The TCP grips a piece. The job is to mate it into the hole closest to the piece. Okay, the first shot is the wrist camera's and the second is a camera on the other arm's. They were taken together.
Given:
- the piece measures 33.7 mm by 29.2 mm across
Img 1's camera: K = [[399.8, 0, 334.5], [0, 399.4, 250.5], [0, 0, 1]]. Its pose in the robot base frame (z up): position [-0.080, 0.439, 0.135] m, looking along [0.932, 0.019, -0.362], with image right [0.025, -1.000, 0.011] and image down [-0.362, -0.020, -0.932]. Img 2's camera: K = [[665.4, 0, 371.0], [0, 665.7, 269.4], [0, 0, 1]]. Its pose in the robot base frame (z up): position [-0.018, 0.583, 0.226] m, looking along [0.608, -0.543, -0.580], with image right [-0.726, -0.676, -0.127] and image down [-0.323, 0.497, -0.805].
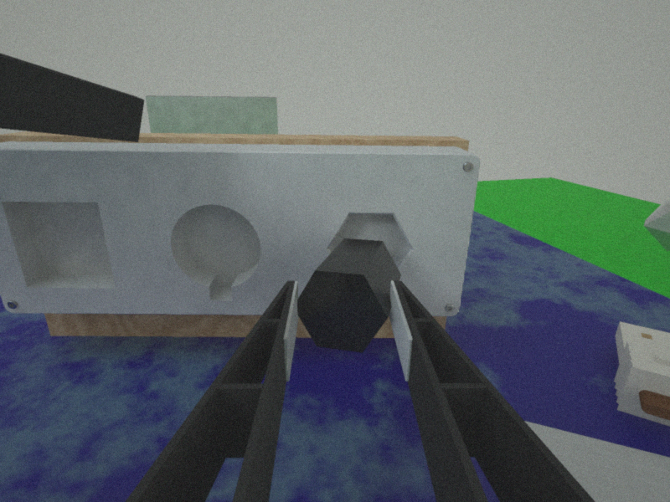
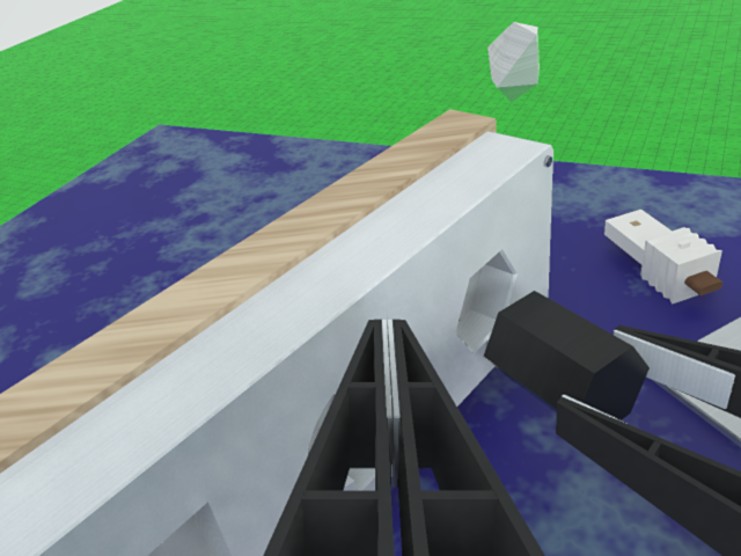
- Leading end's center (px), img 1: (362, 271)
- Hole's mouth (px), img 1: (370, 249)
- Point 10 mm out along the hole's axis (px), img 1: (372, 257)
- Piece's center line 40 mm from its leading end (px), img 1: (340, 310)
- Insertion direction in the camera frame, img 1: [-0.01, -0.36, 0.93]
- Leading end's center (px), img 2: (519, 333)
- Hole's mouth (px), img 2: (487, 302)
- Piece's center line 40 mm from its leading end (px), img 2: (609, 391)
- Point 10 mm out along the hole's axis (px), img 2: (511, 311)
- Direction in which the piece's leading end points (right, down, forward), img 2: [-0.54, -0.38, 0.75]
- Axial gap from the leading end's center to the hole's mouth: 16.0 mm
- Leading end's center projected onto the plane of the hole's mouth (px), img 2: (481, 317)
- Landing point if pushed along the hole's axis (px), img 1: (360, 257)
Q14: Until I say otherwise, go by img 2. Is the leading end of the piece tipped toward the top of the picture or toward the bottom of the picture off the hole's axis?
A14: Up
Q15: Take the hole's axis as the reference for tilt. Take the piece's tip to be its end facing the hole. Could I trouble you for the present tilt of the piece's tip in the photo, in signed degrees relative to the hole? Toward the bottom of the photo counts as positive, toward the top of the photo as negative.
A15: -8°
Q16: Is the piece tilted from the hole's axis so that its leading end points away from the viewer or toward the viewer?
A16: Away
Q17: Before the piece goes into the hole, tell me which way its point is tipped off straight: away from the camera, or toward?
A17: Away
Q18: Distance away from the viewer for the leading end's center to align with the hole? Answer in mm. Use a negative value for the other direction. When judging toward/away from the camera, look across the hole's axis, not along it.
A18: 0.1
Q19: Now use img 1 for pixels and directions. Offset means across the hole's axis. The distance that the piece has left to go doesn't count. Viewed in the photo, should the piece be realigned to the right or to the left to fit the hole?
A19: Right
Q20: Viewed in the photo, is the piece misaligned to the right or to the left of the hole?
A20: Left
